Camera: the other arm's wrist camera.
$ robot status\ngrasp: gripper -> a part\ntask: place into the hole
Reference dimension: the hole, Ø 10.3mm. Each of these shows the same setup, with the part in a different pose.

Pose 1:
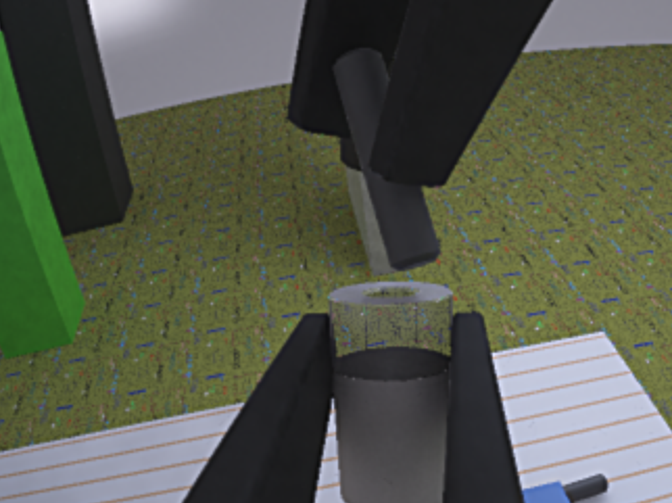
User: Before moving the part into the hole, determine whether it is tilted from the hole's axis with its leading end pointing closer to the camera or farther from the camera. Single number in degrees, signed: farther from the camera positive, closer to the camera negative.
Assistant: -16
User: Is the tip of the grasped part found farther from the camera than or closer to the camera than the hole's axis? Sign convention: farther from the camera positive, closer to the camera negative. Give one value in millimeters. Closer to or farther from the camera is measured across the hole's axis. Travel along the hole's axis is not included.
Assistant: -6
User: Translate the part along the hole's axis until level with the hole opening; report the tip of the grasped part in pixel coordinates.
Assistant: (418, 296)
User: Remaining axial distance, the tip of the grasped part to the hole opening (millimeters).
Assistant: 6 mm

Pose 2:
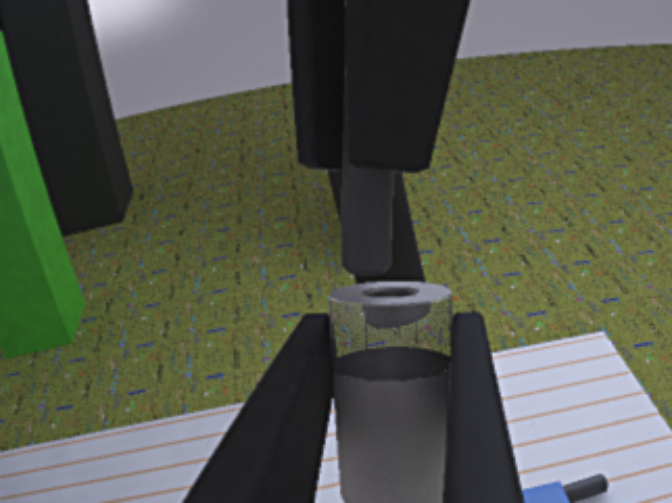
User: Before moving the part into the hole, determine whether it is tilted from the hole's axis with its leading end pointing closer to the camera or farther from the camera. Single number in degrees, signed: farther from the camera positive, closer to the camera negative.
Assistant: 3
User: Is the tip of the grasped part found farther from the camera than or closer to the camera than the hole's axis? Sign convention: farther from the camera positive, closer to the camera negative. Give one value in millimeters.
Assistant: 3
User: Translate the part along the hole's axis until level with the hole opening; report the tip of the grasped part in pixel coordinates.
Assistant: (366, 289)
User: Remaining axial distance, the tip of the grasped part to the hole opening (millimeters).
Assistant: 4 mm

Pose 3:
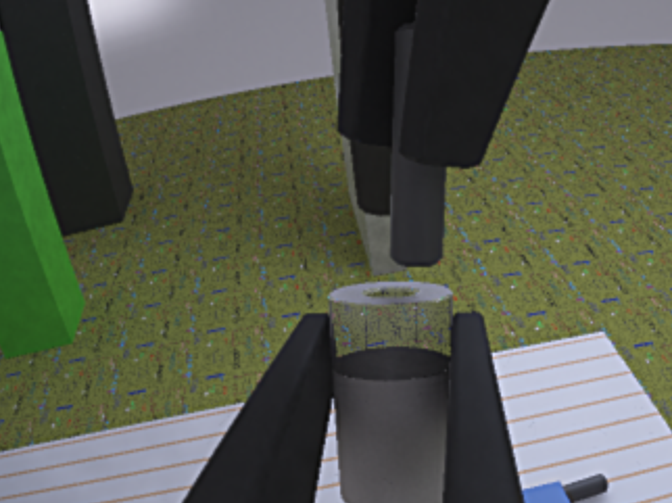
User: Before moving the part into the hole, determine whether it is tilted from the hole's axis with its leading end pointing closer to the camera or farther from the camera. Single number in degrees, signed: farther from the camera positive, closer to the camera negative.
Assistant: 4
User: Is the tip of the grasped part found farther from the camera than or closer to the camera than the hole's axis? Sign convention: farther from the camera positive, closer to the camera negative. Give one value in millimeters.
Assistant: -6
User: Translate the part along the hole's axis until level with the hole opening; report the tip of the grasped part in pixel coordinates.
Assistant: (416, 297)
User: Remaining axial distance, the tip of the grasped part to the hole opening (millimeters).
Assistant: 7 mm

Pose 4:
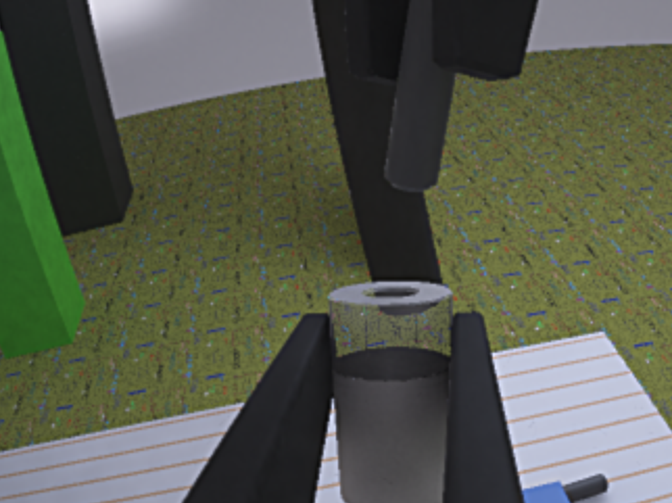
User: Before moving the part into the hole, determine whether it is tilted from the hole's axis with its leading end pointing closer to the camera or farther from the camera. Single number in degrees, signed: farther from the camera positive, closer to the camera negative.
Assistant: 19
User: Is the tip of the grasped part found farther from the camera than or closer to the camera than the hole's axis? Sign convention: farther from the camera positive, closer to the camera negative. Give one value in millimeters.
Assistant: -5
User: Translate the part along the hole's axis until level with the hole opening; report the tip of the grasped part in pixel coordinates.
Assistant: (411, 296)
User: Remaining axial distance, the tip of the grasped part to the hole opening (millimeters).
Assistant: 21 mm

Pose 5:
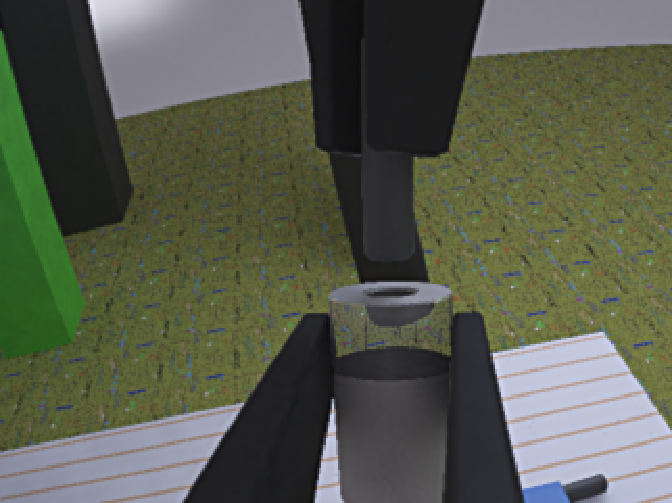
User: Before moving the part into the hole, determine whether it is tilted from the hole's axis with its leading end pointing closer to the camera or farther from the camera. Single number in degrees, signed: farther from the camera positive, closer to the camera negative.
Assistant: 0
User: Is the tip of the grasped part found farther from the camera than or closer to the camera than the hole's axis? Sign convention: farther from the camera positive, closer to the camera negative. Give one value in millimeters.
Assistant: 0
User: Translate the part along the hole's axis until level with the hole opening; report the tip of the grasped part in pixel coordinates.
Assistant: (390, 291)
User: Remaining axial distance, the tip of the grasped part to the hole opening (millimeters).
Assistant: 7 mm
